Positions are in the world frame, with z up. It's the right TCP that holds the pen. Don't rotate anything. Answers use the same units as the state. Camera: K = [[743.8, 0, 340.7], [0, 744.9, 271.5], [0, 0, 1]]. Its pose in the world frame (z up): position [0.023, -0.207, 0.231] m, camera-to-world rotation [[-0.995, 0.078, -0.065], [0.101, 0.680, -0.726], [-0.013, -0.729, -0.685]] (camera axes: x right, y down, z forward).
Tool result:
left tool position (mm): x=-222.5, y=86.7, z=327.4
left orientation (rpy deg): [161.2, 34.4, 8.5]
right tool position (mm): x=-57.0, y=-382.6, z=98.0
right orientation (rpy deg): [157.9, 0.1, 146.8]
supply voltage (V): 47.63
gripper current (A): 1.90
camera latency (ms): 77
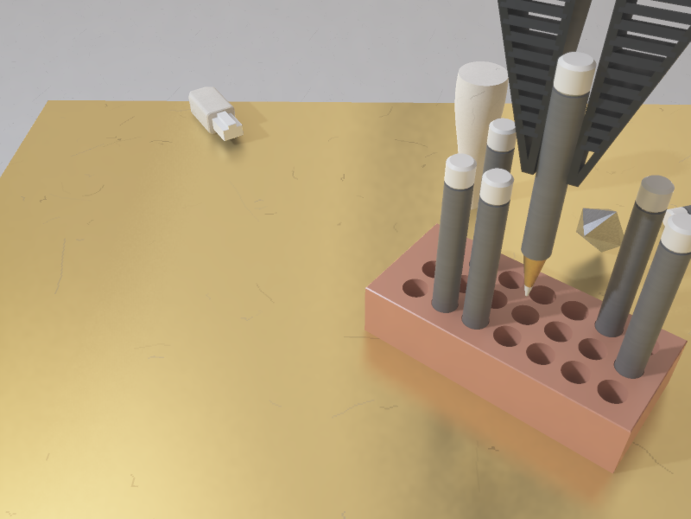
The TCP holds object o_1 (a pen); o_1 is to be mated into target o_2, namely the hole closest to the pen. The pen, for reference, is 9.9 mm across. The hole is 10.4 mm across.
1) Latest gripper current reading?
1.90 A
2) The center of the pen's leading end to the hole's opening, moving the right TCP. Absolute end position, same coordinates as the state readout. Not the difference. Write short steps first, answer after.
Now at x=-57.0, y=-382.6, z=98.0
Move by x=3.0, y=-1.9, z=-23.0
x: -57.0 + 3.0 = -54.0
y: -382.6 - 1.9 = -384.5
z: 98.0 - 23.0 = 75.0
Answer: x=-54.0, y=-384.5, z=75.0
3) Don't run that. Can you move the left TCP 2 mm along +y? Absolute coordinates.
x=-222.5, y=88.7, z=327.4
